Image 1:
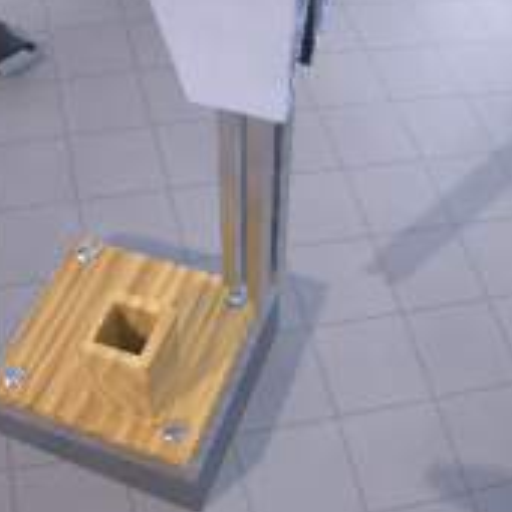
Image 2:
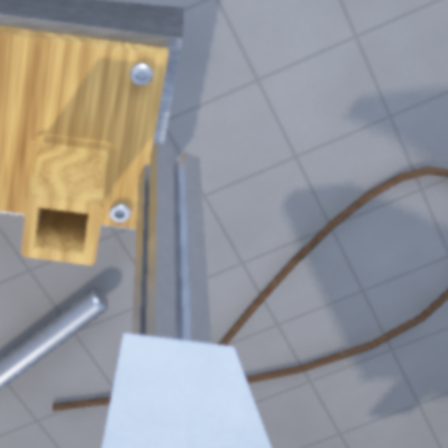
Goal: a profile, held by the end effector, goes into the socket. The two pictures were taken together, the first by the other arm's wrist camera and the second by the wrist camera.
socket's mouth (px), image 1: [126, 327]
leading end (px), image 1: [253, 280]
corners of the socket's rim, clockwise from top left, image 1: [113, 300], [160, 314], [139, 355], [91, 340]
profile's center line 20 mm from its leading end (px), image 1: [254, 219]
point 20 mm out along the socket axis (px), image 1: [116, 268]
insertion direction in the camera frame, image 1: [0.08, 0.63, 0.78]
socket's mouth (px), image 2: [61, 231]
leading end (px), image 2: [169, 167]
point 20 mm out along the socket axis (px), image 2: [50, 296]
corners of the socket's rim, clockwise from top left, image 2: [38, 208], [88, 214], [83, 254], [34, 247]
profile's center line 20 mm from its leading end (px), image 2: [169, 228]
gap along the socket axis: 0.2 mm
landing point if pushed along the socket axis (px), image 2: [169, 166]
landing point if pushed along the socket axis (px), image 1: [253, 280]
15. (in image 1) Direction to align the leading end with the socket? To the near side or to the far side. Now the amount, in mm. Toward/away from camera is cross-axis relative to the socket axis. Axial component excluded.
10.3 mm to the near side
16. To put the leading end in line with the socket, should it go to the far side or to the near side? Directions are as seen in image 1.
near side
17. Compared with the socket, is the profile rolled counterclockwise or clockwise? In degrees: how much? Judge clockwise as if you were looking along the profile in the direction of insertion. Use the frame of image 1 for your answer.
16° clockwise
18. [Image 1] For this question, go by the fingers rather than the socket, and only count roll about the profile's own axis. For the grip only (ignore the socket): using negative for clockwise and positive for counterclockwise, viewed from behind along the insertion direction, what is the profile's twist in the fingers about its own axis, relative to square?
-16°
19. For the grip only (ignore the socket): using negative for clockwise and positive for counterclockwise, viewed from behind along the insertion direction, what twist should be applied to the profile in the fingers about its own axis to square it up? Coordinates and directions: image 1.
16°
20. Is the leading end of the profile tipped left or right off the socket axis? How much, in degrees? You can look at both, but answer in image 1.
0°
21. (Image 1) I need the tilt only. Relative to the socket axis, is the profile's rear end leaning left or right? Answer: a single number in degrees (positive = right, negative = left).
0
